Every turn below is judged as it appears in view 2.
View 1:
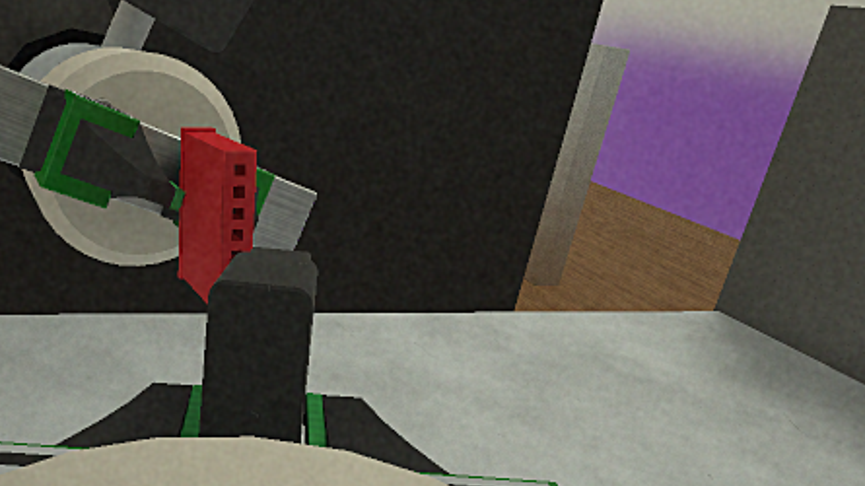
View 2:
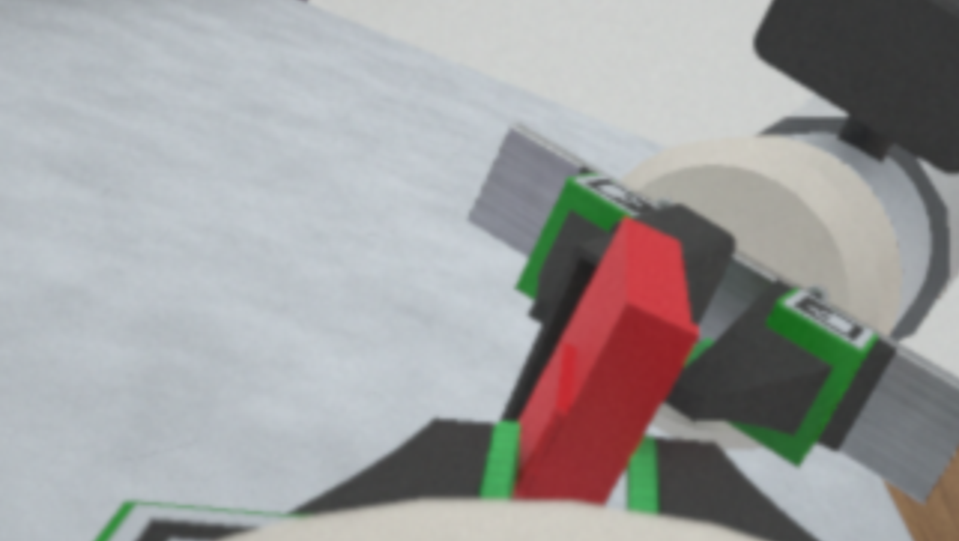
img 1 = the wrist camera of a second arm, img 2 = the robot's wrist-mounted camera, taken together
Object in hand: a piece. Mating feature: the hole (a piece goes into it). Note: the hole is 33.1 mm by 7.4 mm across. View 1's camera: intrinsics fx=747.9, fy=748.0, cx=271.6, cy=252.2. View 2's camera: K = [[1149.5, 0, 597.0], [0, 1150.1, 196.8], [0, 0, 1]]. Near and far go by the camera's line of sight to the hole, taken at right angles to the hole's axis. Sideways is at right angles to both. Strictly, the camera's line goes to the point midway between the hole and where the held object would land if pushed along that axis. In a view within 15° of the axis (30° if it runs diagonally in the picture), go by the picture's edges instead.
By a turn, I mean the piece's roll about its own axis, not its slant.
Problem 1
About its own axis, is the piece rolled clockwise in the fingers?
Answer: Yes
